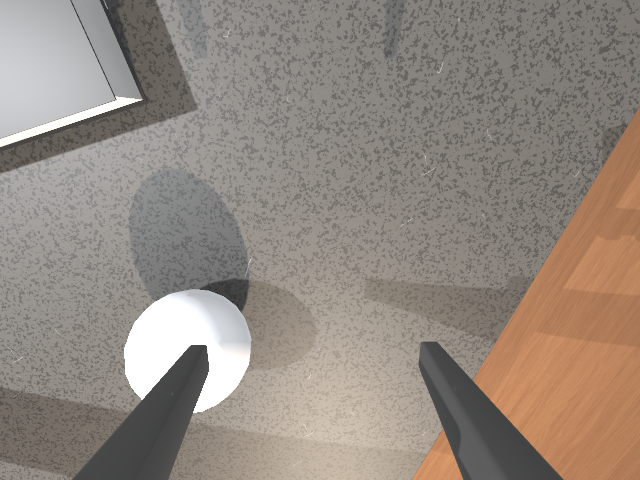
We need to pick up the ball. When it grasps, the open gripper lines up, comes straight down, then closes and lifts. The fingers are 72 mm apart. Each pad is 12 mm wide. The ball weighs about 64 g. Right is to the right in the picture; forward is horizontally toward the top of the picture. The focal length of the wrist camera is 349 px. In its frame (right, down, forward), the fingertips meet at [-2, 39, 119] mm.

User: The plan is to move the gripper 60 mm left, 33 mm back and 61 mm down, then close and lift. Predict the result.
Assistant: It's held firmly, and lifts cleanly.
